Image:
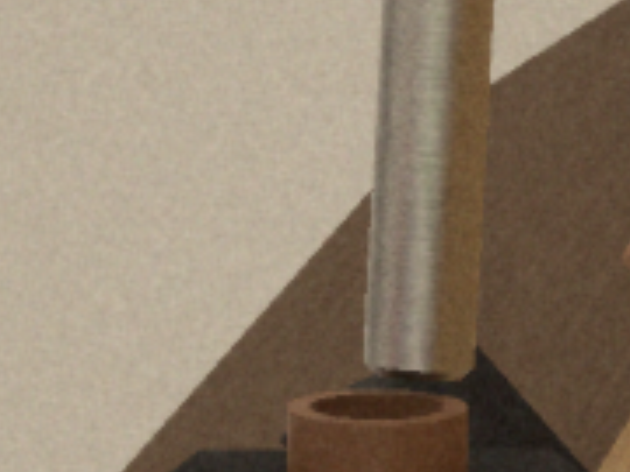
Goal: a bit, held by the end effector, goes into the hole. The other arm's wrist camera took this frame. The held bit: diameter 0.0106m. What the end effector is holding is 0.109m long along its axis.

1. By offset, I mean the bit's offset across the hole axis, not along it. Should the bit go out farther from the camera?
No

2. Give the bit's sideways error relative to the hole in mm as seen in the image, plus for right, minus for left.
+3.8 mm

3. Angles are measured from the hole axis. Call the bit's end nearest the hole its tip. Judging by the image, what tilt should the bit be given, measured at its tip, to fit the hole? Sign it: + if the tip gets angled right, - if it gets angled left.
3°

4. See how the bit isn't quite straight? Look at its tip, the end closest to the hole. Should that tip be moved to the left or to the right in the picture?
Right

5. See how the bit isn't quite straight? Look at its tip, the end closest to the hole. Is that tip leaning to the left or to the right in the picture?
Left
